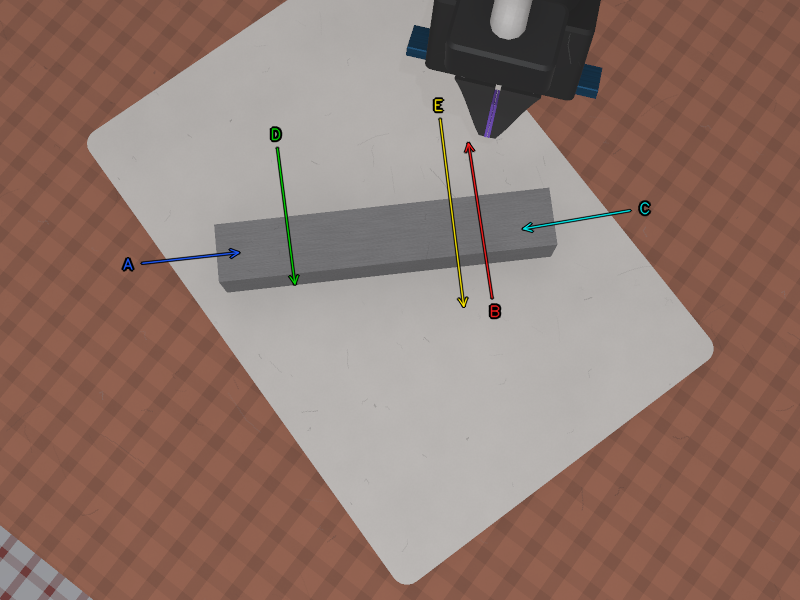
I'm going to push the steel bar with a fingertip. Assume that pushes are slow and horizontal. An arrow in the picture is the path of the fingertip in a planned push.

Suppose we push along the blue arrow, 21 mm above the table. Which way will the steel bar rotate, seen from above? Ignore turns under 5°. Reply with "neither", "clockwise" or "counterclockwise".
neither
